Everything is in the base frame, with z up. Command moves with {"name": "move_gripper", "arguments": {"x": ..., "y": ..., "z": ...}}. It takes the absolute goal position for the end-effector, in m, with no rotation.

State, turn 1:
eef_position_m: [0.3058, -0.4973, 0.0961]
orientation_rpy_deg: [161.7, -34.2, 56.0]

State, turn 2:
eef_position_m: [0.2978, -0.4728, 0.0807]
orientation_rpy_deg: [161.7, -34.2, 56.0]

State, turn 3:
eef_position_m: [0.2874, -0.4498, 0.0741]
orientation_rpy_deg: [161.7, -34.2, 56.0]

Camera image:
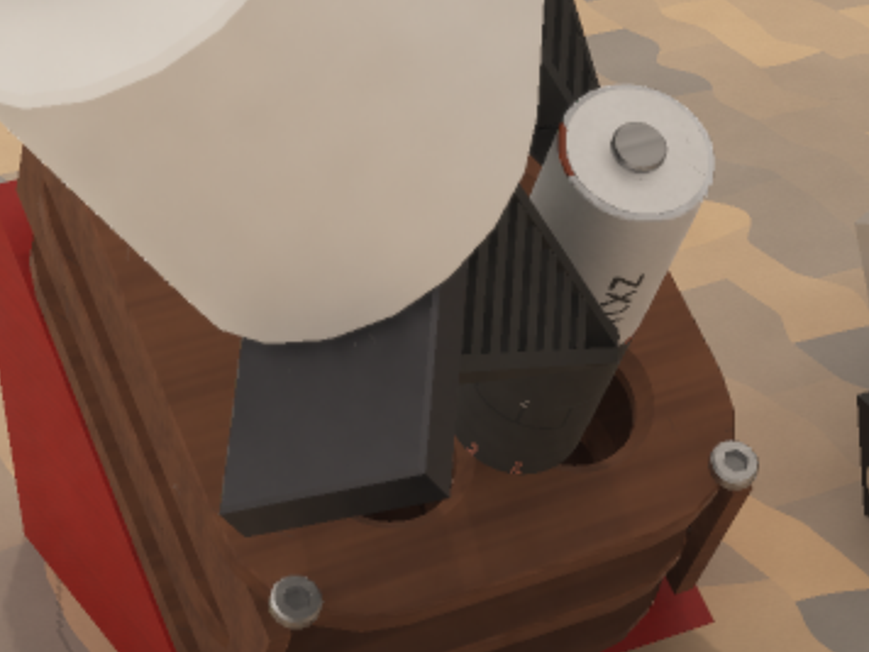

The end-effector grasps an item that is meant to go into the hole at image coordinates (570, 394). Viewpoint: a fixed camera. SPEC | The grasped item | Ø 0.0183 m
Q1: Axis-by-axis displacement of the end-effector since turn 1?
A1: [-0.0184, 0.0475, -0.0220]
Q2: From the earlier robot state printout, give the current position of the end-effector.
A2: [0.2874, -0.4498, 0.0741]
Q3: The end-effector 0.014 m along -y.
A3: {"name": "move_gripper", "arguments": {"x": 0.2874, "y": -0.4638, "z": 0.0741}}
